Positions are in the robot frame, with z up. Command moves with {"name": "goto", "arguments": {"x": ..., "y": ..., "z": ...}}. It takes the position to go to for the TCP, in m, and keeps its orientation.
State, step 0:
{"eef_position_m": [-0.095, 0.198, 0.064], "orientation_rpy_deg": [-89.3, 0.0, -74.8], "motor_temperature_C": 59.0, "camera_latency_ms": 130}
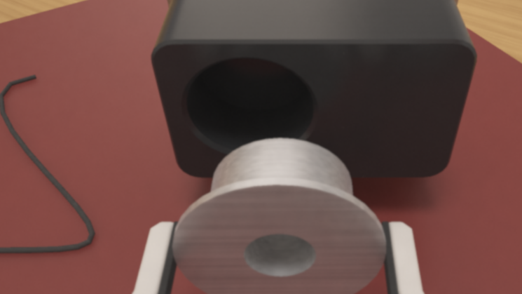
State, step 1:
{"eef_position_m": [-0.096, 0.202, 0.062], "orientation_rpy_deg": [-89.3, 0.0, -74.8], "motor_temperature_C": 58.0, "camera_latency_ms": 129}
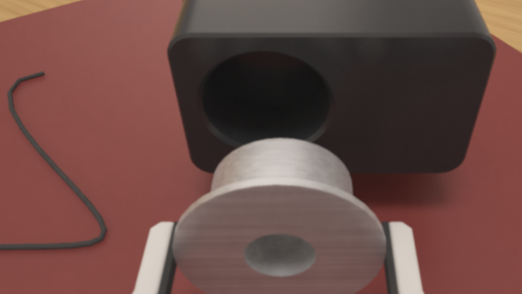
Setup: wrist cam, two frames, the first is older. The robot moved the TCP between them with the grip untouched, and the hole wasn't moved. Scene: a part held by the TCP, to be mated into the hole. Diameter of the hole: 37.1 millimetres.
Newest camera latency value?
129 ms
